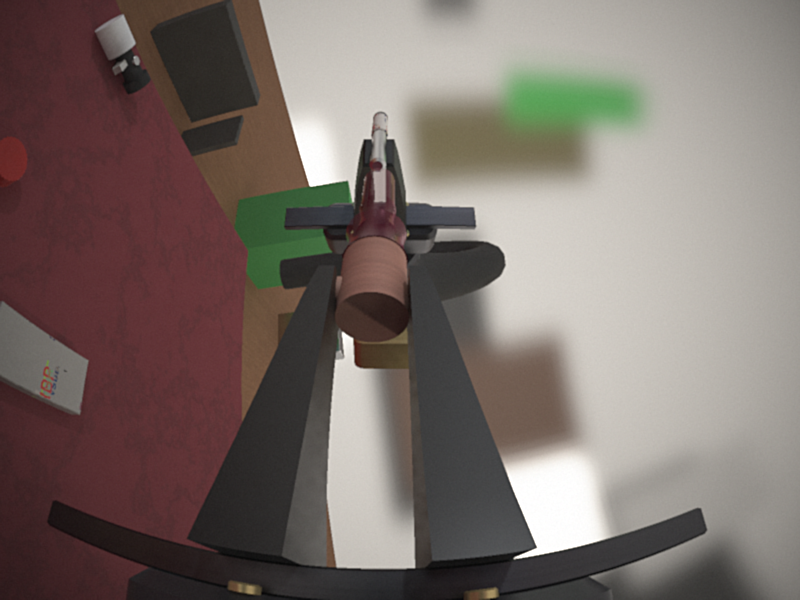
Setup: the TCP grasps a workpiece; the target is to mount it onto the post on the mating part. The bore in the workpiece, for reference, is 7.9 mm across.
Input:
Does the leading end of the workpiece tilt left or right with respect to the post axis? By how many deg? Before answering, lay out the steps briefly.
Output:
Leading end at (379, 180)
50 mm back along its center line: (375, 252)
If it were straight, that would be at (377, 248)
The difference has a component of 1.7 px left
At about 3.25 px/mm, that's 1.7 / 3.25 = 0.5 mm
Its rear end leans asin(0.5 / 50) = 1° that way, so its leading end points right
Answer: right, 1 deg

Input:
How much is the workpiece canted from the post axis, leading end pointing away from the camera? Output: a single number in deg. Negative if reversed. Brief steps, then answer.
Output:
Leading end at (379, 180)
50 mm back along its center line: (375, 252)
If it were straight, that would be at (377, 248)
The difference has a component of 3.3 px away from the camera
At about 2.65 px/mm, that's 3.3 / 2.65 = 1.2 mm
Its rear end leans asin(1.2 / 50) = 1° that way, so its leading end points towards the camera
Answer: -1

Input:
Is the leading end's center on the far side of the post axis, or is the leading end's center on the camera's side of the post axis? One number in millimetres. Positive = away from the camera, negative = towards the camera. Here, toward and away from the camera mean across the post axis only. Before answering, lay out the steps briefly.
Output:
Leading end at (379, 180), post at (377, 165)
Gap along the axis ≈ 13.5 mm
Pushed straight on, it lands at (379, 168)
Its miss has a component of 2.5 px away from the camera
Scale that way ≈ 2.02 px/mm
Offset = 2.5 / 2.02 = 1.2 mm
Answer: 1.2
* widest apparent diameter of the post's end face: 11 px
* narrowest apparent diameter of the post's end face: 10 px
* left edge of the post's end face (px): (372, 165)
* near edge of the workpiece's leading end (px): (380, 167)
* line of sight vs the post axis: 22 deg
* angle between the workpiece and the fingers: 0 deg
